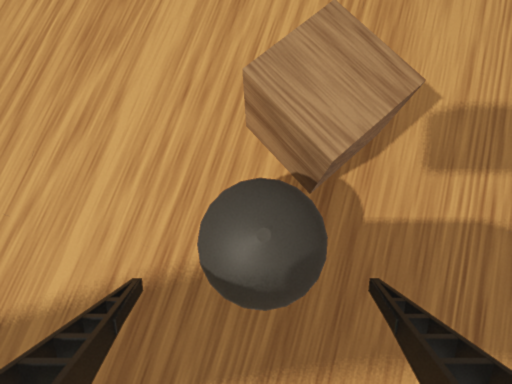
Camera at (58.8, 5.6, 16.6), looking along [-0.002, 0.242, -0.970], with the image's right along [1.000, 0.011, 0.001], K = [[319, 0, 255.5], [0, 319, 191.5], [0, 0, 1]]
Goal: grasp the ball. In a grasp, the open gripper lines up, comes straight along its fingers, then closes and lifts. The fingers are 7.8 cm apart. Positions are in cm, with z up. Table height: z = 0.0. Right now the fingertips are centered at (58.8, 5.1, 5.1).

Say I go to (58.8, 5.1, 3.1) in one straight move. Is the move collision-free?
Yes
